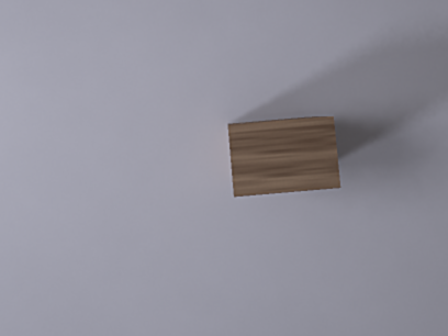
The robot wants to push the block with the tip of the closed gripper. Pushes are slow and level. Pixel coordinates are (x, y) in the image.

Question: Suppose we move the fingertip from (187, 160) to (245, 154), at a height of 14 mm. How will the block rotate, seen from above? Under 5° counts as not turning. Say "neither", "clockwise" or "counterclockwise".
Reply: neither
